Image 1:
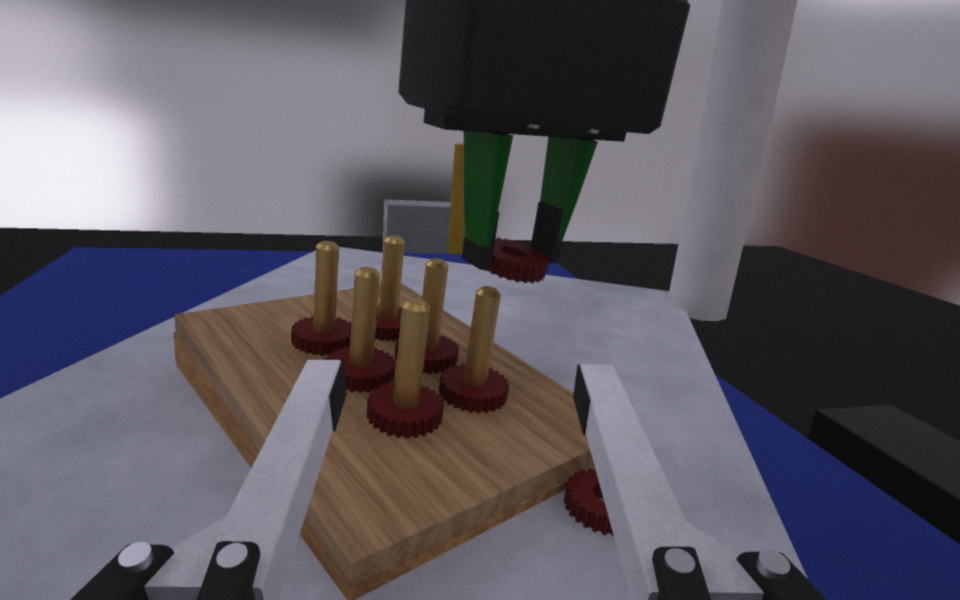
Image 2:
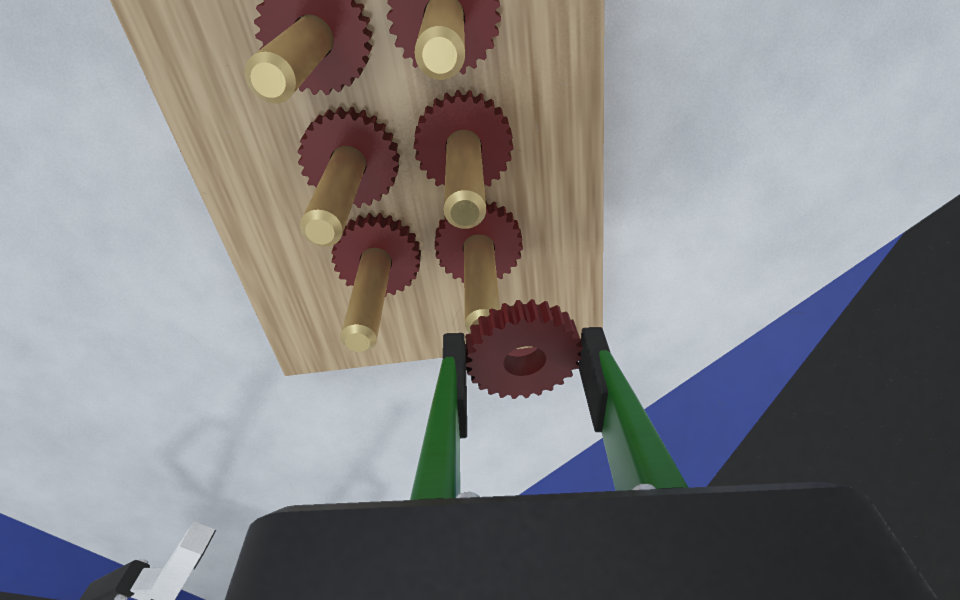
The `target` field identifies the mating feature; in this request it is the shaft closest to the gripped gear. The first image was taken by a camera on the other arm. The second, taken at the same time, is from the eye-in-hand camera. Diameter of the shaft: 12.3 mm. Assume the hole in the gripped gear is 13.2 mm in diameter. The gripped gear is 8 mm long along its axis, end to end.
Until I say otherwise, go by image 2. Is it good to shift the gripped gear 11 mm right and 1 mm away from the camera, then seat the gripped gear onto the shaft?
No. That move goes the wrong way. Tilt the gripped gear's back end 4 degrees left and 6 degrees toward the camera, pivoting on its leading end. Move the gripped gear 11 mm left and 1 mm away from the camera. Then guide it straight on.
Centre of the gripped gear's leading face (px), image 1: (509, 267)
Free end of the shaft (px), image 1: (489, 289)
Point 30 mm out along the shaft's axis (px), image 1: (498, 229)
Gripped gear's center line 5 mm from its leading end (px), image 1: (511, 257)
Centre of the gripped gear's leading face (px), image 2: (520, 342)
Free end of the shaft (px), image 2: (483, 327)
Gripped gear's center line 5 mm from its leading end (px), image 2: (523, 353)
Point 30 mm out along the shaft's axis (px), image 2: (487, 393)
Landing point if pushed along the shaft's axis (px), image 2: (517, 322)
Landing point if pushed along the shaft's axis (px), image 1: (505, 285)

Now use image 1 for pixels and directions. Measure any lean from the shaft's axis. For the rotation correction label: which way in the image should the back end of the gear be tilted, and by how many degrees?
Left, 7°

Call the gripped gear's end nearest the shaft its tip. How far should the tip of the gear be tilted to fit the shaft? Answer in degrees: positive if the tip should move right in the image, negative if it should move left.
+7°
